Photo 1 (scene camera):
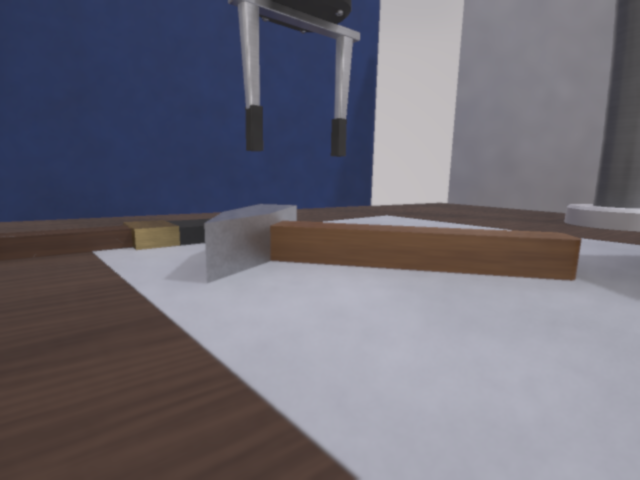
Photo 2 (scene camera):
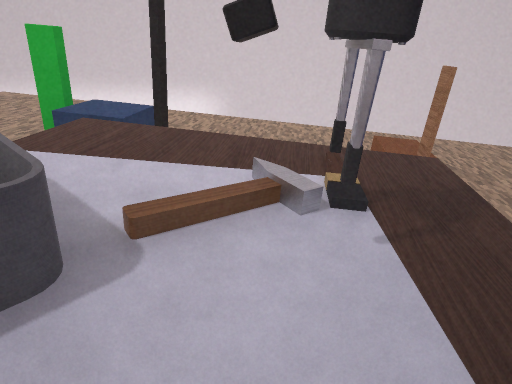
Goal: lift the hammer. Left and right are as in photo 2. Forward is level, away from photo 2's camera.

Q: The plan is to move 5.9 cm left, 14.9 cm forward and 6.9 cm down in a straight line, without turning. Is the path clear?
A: No.
